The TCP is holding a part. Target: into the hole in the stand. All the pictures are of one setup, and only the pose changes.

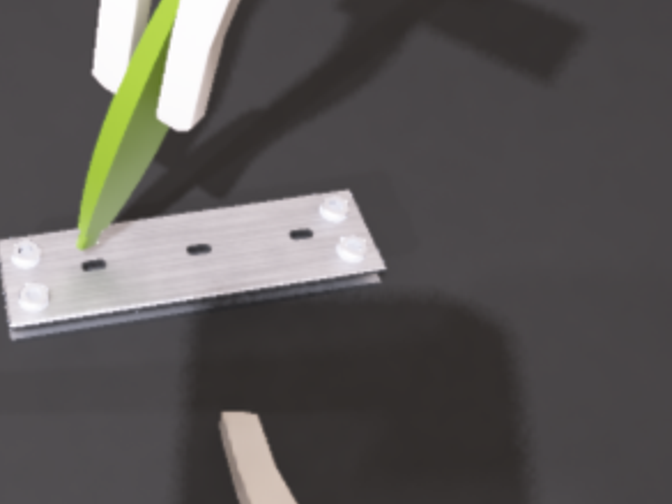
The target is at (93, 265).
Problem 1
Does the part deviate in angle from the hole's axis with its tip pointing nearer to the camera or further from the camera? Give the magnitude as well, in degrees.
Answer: 2° nearer
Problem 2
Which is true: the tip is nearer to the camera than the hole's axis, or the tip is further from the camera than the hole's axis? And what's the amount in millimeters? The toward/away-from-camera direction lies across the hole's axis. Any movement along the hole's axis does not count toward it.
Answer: 2.2 mm further
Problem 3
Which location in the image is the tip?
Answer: (85, 243)

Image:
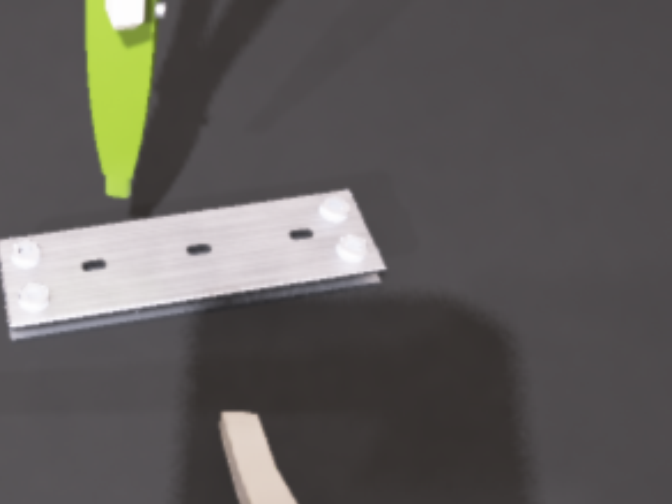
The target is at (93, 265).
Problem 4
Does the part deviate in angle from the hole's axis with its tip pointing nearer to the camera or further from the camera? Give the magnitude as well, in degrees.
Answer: 10° nearer
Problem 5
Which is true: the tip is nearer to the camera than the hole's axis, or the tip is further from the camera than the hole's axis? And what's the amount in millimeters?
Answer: 7.1 mm further
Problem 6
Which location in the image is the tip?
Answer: (118, 193)

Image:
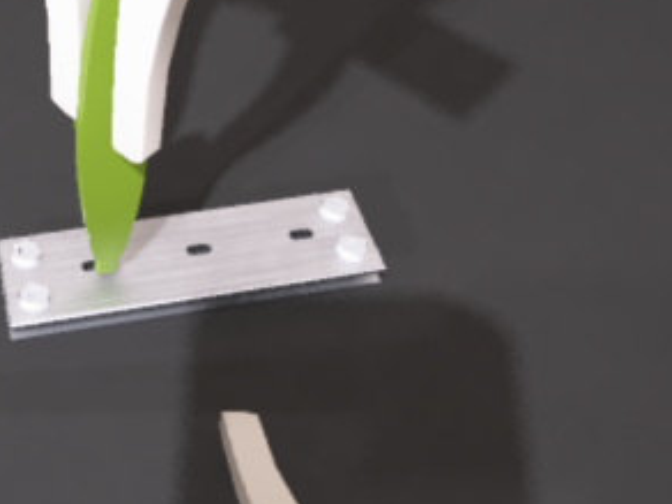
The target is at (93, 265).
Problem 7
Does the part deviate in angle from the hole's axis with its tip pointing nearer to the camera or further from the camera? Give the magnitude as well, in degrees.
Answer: 0°
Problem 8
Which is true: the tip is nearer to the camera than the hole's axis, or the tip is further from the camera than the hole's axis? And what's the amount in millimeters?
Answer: 2.3 mm nearer
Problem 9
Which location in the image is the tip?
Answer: (106, 269)

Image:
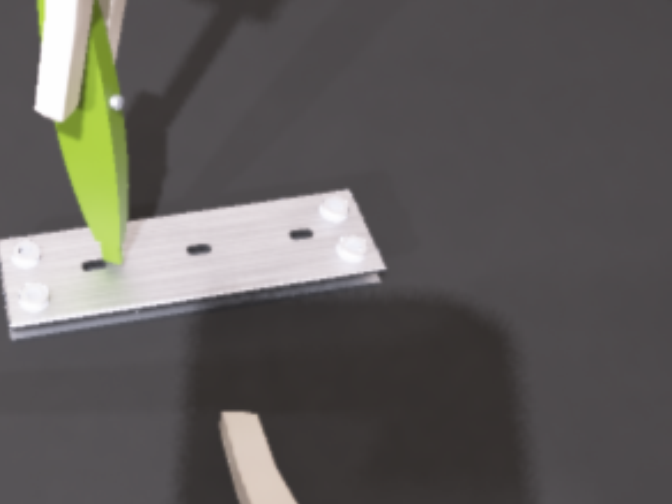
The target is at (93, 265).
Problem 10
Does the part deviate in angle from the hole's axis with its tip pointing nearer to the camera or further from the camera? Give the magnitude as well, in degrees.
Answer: 9° nearer
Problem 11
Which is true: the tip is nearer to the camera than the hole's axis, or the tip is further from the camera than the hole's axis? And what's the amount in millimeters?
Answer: 0.8 mm further
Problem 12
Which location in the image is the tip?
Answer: (113, 258)

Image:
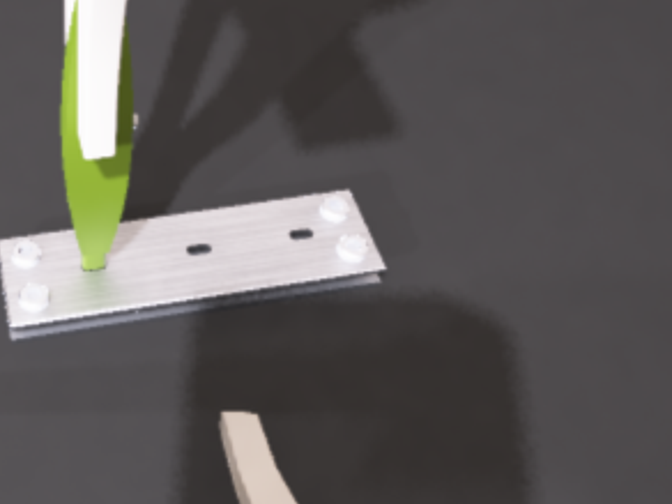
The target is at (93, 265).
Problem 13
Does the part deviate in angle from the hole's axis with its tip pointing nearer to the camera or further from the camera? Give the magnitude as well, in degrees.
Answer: 0°
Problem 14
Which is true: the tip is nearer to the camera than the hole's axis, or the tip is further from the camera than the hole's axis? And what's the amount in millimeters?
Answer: 0.0 mm
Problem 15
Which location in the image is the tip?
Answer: (93, 264)
